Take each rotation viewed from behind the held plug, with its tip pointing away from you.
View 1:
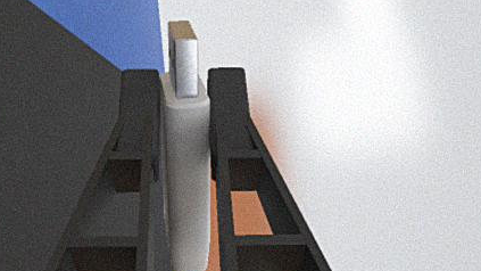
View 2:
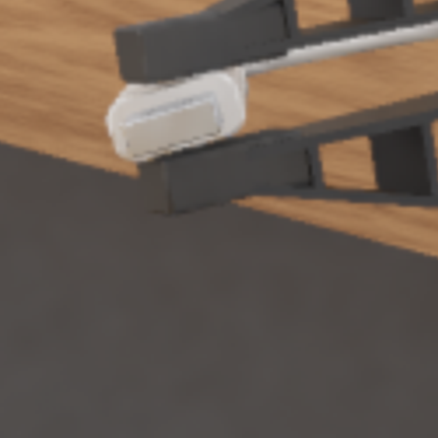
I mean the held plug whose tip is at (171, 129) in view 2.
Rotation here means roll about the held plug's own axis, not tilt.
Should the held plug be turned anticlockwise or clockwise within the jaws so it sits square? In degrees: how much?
anticlockwise, 7°
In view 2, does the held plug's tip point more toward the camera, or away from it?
toward
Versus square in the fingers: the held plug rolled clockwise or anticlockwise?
clockwise
